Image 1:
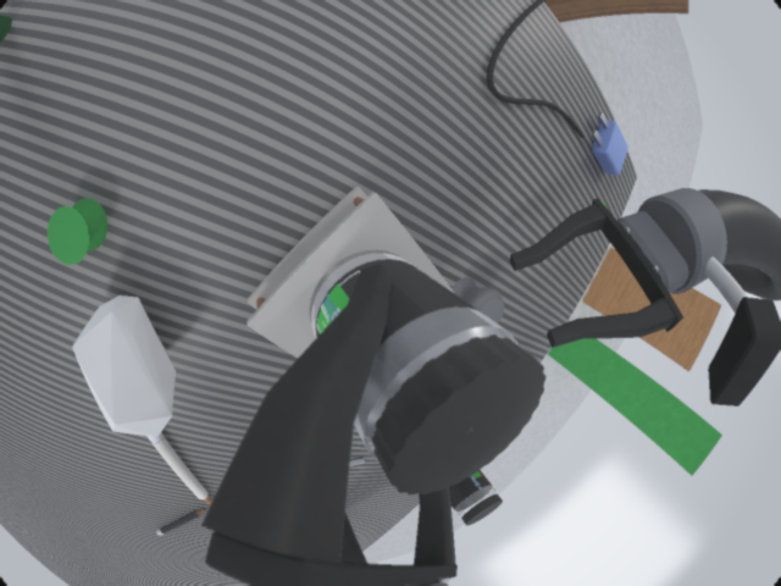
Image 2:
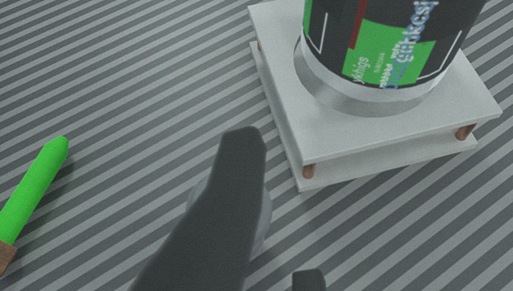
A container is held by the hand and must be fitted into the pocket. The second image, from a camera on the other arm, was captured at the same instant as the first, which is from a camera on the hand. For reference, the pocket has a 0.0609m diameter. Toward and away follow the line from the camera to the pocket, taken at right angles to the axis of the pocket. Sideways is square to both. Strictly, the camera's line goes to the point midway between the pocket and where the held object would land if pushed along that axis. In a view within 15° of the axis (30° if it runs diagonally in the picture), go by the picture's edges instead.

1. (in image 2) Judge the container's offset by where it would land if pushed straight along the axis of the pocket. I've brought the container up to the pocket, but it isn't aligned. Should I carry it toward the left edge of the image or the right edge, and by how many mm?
The left edge, 1.9 mm
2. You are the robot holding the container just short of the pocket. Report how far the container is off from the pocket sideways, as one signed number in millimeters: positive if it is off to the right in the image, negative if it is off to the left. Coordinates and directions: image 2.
+1.9 mm
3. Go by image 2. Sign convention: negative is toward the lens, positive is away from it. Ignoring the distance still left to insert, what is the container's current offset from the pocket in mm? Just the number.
0.9
